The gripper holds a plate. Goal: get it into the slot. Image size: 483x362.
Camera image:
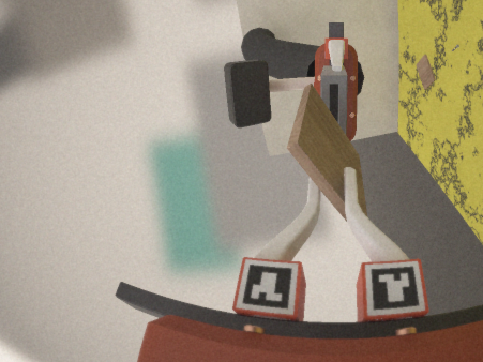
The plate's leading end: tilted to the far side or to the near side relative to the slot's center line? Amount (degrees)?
Near side, 8.1°
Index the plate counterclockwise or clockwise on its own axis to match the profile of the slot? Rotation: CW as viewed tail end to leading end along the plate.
Clockwise
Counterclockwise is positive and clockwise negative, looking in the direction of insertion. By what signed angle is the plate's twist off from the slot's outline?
+31.2°
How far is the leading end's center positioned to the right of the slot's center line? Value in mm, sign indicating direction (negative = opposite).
-0.2
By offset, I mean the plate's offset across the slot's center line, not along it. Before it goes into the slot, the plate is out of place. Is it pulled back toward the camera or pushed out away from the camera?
Pulled back
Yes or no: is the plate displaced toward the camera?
Yes
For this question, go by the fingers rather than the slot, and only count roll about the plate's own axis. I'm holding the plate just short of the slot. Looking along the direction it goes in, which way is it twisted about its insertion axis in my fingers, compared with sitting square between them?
Counterclockwise
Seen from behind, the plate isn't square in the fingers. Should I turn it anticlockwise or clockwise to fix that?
clockwise
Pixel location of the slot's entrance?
(333, 128)
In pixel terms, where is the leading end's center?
(333, 123)
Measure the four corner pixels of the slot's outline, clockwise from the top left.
(329, 84), (338, 84), (337, 168), (329, 168)
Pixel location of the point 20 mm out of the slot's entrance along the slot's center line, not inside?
(334, 140)
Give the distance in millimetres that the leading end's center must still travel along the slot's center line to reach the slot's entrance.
7.6 mm
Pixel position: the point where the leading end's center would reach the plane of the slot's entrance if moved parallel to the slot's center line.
(333, 119)
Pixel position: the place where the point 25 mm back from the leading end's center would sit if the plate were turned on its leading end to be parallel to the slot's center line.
(333, 139)
